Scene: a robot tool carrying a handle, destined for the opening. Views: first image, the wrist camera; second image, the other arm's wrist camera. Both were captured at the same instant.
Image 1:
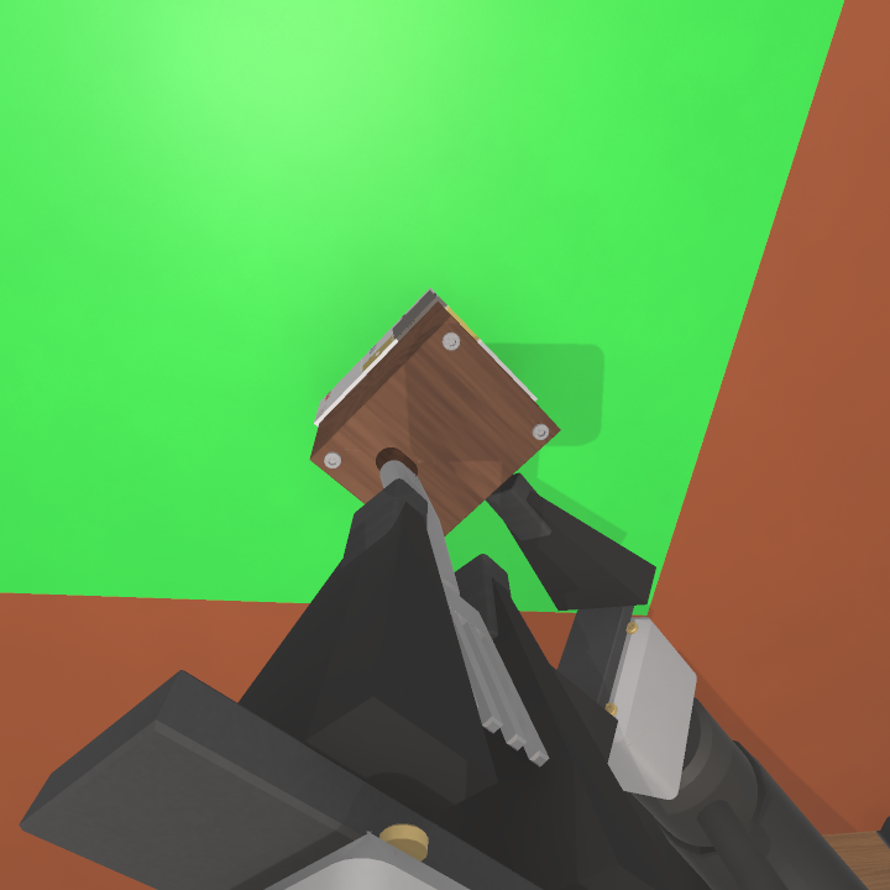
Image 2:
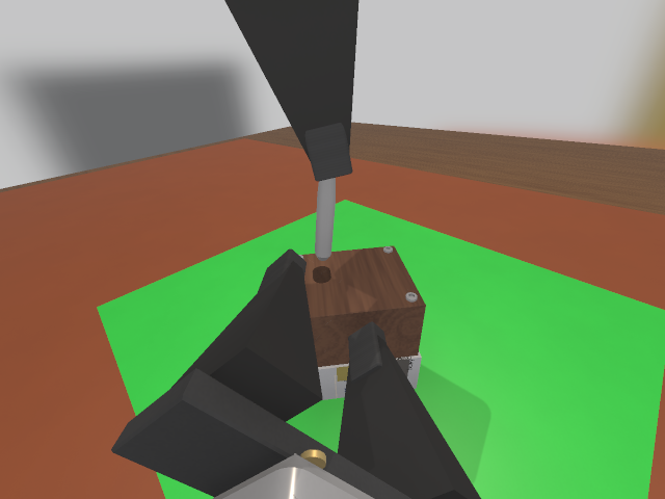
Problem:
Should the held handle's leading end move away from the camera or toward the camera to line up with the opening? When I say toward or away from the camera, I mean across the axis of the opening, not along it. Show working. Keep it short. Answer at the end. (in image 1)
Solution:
Image 1: leading end at (398, 474), opening at (396, 466)
Image 2: leading end at (322, 256), opening at (321, 274)
Let g be the gap along the axis, d the offset away from image 1's camera, and s the offset to the right in image 1
s ≈ 0.2 mm
In image 1 it looks 2.7 mm out along the axis: 0.41 g + 0.91 d = 2.7
In image 2 it looks 9.8 mm out along the axis: 0.8 g - 0.46 d - 0.38 s = 9.8
Solving: g = 11.2 mm, d = -2.1 mm
Answer: Away
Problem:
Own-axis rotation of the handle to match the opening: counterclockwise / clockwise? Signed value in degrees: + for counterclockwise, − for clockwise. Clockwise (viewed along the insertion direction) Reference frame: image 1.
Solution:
1
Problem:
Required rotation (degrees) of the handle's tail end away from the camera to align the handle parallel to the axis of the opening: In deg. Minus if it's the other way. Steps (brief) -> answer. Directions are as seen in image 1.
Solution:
If it were straight, the handle would be seen about 25° from end-on
It's seen about 22° from end-on
Its tail end leans 25 - 22 = 3° toward the camera, so its leading end points away from the camera
Answer: 3
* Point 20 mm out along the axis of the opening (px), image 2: (319, 244)
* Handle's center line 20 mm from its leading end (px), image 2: (324, 224)
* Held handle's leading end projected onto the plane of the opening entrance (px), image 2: (323, 272)
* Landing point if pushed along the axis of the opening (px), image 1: (396, 461)
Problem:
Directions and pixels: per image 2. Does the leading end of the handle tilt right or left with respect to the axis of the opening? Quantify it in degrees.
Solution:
Left, 7°
